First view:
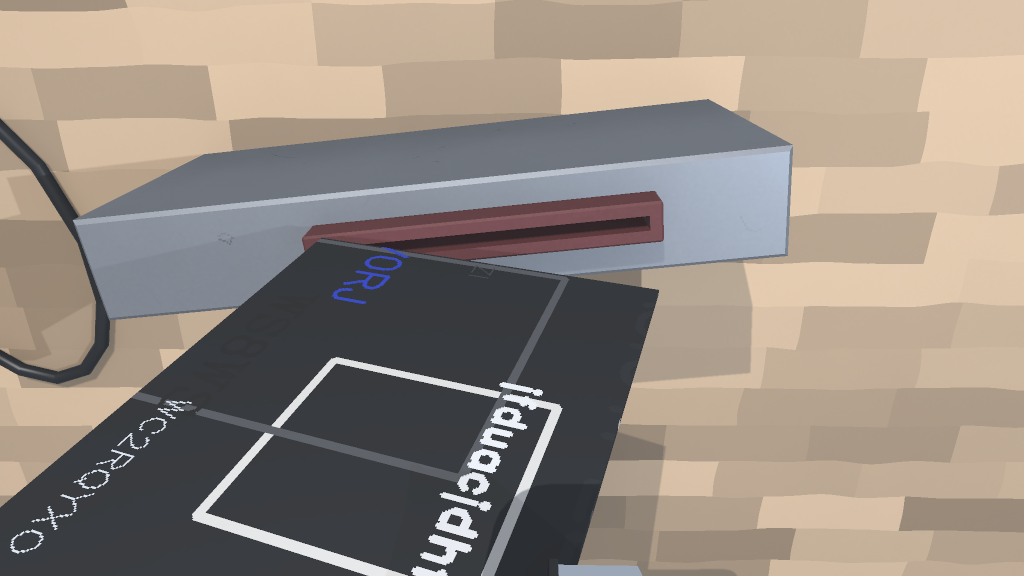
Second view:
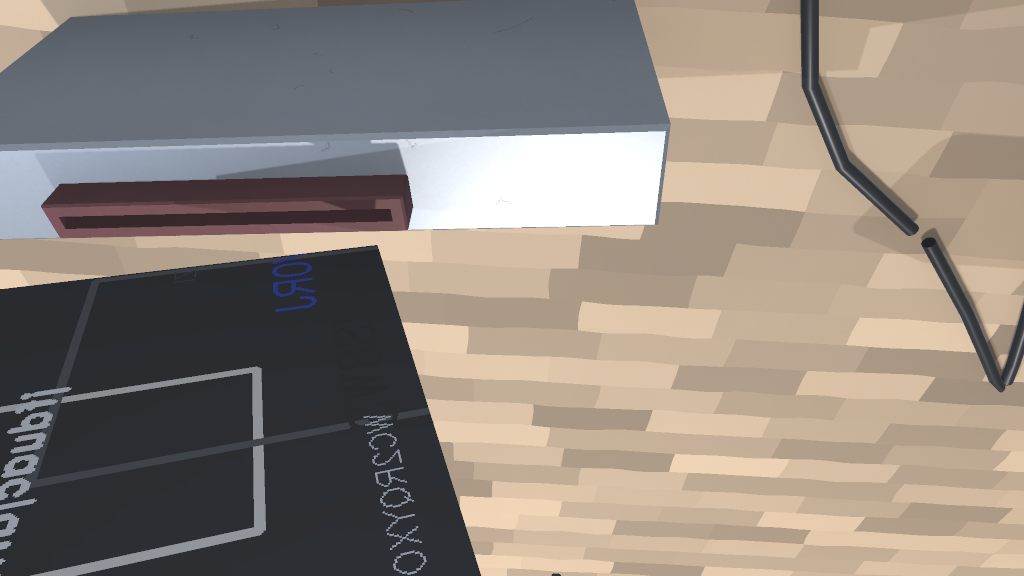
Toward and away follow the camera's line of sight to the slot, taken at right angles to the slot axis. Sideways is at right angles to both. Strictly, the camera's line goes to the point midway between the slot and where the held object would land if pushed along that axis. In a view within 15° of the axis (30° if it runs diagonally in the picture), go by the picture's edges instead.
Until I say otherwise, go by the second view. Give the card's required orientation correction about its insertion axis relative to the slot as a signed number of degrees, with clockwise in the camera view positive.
-6°
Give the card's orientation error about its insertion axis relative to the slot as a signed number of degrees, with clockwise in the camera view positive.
6°
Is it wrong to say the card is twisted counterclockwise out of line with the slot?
Yes
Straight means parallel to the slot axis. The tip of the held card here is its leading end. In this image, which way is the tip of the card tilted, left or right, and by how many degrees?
Left, 10 degrees
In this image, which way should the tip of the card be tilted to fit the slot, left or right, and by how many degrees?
Right, 10 degrees
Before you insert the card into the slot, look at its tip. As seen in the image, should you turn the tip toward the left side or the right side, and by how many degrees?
The right side, 10 degrees
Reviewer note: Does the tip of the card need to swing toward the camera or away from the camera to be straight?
The tip needs to swing 18° toward the camera.
